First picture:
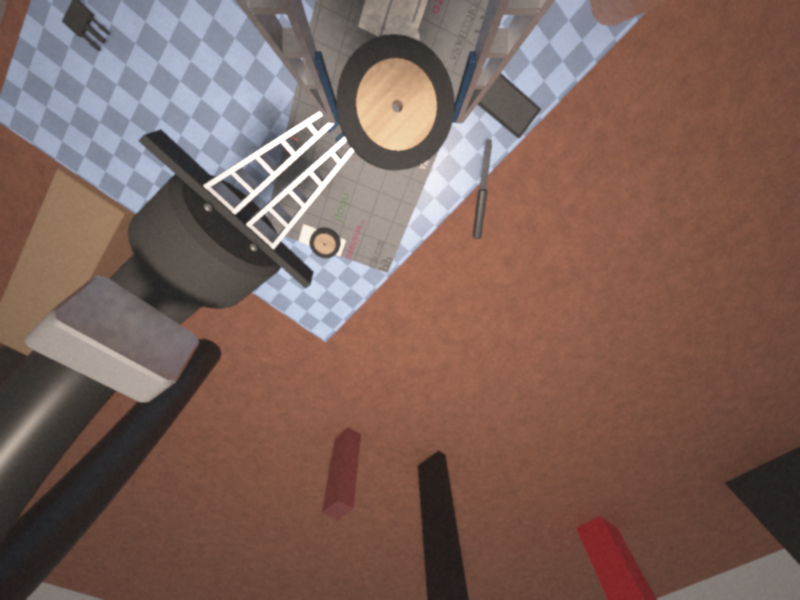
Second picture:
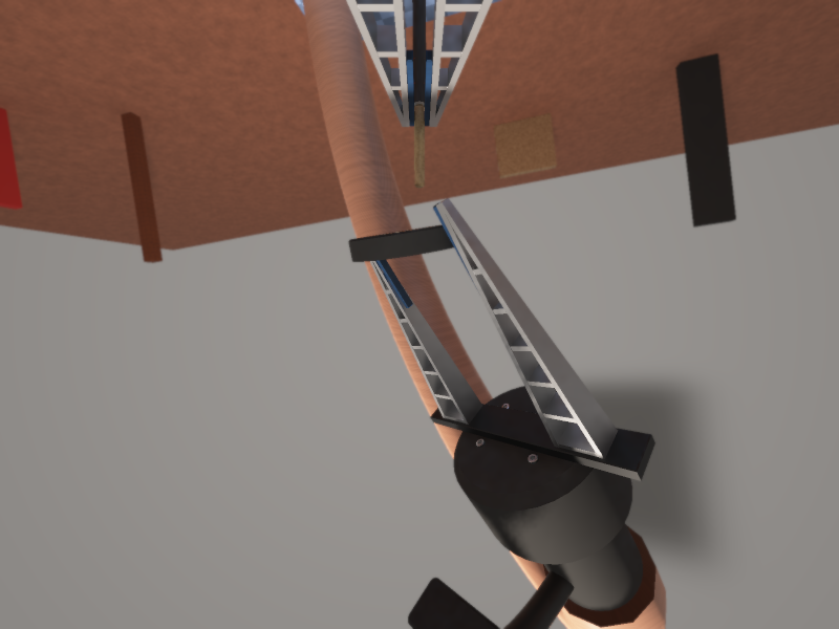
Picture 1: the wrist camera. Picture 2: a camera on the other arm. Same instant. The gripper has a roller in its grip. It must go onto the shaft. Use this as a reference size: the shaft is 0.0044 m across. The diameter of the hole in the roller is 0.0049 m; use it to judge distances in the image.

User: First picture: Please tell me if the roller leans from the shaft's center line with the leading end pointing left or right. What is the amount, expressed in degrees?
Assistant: Left, 4 degrees
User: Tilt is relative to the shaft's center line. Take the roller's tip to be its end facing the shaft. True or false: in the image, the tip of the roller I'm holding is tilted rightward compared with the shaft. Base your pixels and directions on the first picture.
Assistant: False
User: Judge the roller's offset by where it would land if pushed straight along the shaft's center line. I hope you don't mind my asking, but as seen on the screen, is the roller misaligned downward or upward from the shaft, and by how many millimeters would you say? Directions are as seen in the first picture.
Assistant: Downward, 5 mm
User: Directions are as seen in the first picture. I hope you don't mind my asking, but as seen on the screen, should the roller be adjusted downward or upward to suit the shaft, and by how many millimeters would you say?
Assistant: Upward, 5 mm
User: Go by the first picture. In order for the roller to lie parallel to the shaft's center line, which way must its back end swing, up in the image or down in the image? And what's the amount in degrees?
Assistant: Down, 14 degrees
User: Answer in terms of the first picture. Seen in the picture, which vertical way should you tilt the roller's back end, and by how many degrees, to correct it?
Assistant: Down, 14°
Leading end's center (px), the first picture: x=393, y=110
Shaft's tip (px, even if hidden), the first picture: x=385, y=94
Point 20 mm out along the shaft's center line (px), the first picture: x=388, y=96
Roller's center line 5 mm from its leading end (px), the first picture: x=395, y=108
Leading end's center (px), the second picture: x=406, y=230
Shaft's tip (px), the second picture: x=419, y=186
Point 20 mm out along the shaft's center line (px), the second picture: x=419, y=233
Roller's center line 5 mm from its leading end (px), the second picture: x=408, y=242
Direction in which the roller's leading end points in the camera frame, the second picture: [-0.15, -0.96, -0.24]
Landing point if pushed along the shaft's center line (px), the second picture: x=406, y=185
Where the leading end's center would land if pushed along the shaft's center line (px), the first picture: x=390, y=106
